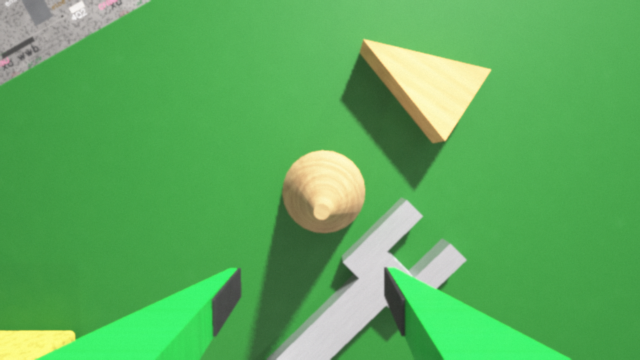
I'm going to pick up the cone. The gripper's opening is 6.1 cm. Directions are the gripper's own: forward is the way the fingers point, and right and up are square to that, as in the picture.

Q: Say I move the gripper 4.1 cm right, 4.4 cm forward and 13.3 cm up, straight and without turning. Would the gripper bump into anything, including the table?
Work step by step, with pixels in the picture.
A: Path of the gripper's tip: [312, 281] to [388, 9]
Height above the table: 7.1 cm to 2.7 cm
Nothing is in the way.
Answer: No.
